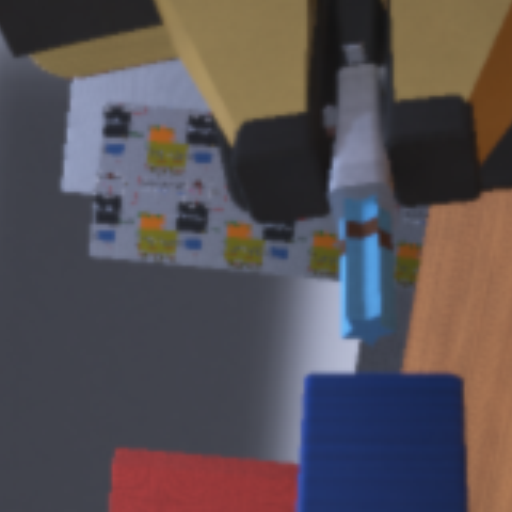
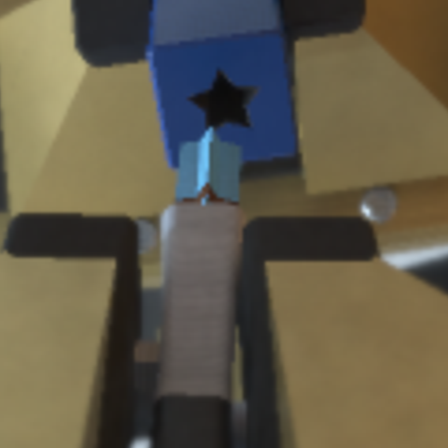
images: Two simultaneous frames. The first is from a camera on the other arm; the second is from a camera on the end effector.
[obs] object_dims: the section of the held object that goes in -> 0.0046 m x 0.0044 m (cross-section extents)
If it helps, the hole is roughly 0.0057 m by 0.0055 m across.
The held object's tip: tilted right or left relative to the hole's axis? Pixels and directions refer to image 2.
Right
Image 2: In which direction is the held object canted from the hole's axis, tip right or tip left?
Right
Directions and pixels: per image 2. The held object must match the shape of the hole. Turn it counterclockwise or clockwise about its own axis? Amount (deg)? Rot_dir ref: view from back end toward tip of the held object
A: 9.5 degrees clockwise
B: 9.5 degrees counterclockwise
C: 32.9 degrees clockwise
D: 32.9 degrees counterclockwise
B
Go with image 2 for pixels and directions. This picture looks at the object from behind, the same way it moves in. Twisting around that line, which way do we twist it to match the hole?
Counterclockwise.
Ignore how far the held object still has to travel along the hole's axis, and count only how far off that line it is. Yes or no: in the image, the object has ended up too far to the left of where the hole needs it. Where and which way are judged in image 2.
Yes
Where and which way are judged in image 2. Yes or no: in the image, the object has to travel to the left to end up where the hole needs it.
No
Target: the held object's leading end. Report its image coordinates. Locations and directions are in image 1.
[367, 330]
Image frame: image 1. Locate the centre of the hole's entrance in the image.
[383, 413]
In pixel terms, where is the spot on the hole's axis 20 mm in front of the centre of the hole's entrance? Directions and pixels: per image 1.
[385, 221]
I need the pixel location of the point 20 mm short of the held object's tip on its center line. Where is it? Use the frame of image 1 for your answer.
[363, 160]
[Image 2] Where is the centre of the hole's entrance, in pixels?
[225, 103]
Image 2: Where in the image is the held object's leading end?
[210, 152]
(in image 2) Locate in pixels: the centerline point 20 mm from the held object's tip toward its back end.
[200, 303]
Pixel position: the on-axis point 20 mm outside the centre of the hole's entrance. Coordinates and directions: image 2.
[231, 230]
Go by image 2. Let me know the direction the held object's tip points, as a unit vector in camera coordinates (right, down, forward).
[0.02, -0.41, 0.91]
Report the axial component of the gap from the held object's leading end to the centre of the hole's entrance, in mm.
7.6
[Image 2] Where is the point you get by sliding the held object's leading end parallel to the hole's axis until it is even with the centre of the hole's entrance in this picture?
[209, 109]
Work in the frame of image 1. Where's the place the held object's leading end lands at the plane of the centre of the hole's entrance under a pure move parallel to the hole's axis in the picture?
[365, 410]
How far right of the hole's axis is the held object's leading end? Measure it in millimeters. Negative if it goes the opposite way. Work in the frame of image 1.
-1.4
